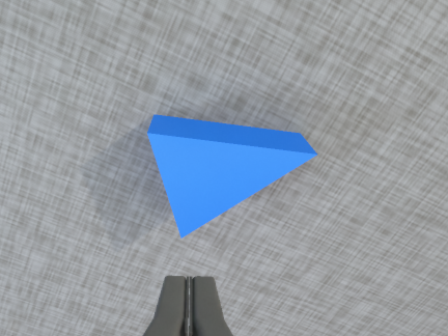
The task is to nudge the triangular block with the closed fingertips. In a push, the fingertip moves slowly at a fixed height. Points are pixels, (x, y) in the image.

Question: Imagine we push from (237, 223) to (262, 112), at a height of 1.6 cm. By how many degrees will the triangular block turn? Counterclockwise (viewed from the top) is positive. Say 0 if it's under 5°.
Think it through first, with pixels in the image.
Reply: In the image, it goes mostly up.
The center of mass is at (213, 165).
The push's line passes right of the center of mass.
Pushing up, right of the center of mass, turns it counterclockwise.
Answer: 39
